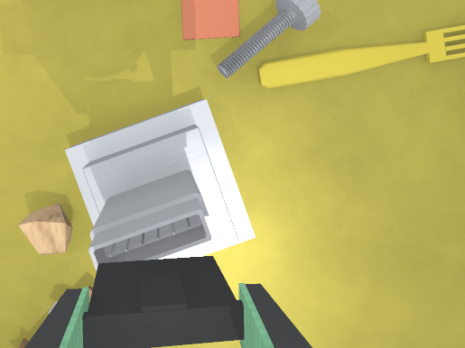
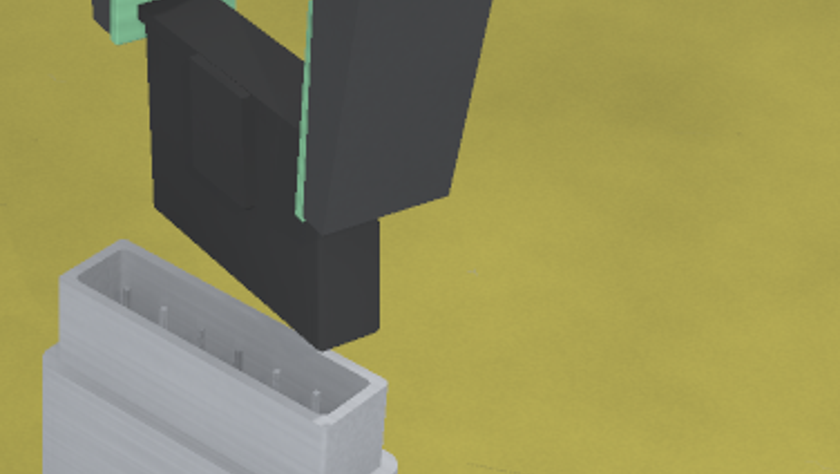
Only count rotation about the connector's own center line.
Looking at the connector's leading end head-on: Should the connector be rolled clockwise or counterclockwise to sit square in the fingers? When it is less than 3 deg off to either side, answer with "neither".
neither

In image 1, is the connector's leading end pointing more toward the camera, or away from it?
away
